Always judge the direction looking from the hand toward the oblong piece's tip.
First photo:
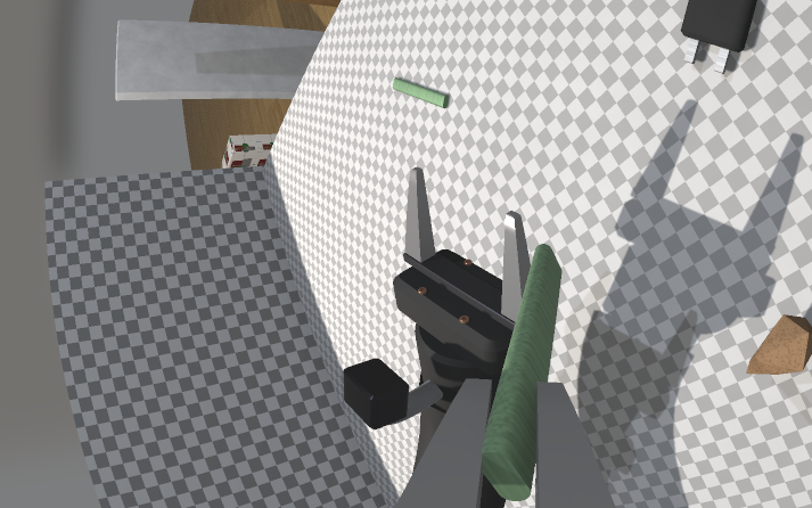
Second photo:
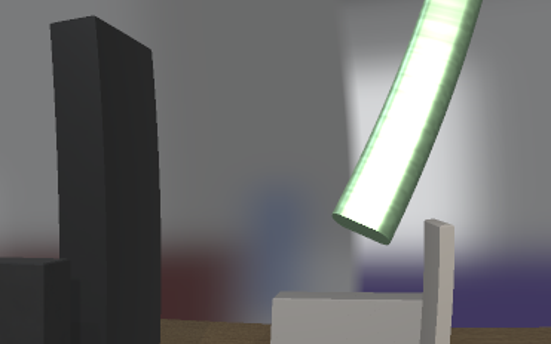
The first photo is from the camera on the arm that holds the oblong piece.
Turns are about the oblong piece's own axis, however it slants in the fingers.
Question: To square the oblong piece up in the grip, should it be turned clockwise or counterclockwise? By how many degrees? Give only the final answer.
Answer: clockwise, 28°
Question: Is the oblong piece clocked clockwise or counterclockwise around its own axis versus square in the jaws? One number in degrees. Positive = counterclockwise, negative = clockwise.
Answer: 28
